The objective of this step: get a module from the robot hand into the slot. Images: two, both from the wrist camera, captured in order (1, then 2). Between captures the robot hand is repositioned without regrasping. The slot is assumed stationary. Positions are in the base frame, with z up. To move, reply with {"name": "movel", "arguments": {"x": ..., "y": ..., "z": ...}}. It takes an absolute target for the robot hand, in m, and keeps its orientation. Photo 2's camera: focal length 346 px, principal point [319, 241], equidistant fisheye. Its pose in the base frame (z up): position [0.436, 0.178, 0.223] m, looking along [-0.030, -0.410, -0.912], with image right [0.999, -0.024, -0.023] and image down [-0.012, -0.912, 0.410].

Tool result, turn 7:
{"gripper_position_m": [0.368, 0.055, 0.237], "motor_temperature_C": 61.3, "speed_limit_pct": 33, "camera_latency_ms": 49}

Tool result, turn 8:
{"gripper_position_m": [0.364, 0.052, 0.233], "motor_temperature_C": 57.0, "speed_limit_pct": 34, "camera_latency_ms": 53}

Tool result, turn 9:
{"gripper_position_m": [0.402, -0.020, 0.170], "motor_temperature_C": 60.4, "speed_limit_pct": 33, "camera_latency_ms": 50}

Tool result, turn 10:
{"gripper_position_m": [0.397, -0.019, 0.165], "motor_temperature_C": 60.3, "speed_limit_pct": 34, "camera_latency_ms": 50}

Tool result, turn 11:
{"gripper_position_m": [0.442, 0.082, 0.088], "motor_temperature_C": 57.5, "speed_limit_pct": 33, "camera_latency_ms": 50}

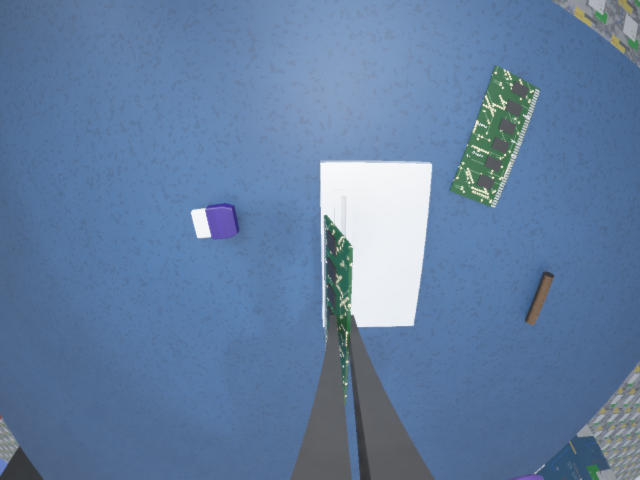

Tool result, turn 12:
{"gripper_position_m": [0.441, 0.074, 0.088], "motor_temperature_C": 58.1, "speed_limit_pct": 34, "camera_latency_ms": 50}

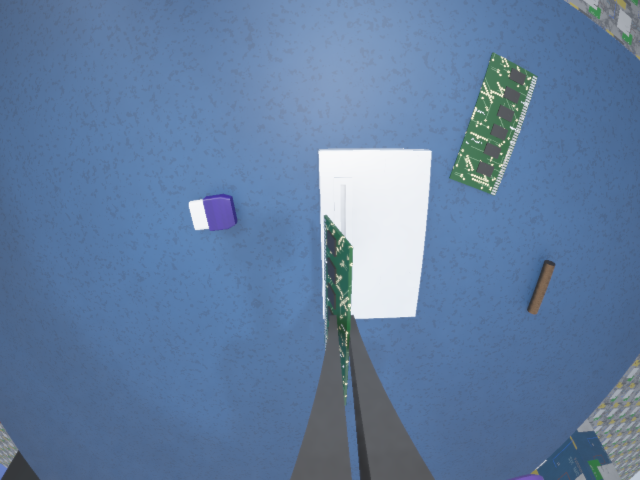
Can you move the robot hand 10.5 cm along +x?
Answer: {"name": "movel", "arguments": {"x": 0.546, "y": 0.074, "z": 0.088}}

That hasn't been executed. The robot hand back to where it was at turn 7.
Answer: {"name": "movel", "arguments": {"x": 0.368, "y": 0.055, "z": 0.237}}
